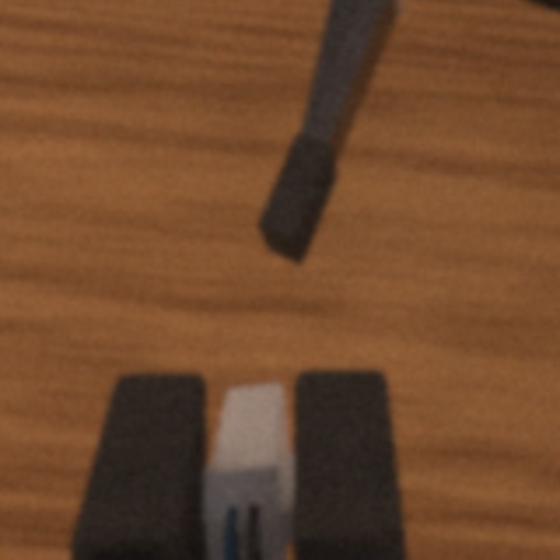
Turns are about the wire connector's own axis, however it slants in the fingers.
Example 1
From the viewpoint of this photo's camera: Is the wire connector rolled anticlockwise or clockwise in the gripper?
Anticlockwise

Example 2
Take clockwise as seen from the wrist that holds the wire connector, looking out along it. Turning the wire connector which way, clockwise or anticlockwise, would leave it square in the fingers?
Clockwise

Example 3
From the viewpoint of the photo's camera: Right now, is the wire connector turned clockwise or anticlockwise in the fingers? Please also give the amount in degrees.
Anticlockwise, 5°

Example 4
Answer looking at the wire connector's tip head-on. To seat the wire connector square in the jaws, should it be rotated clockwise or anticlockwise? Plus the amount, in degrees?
Anticlockwise, 5°
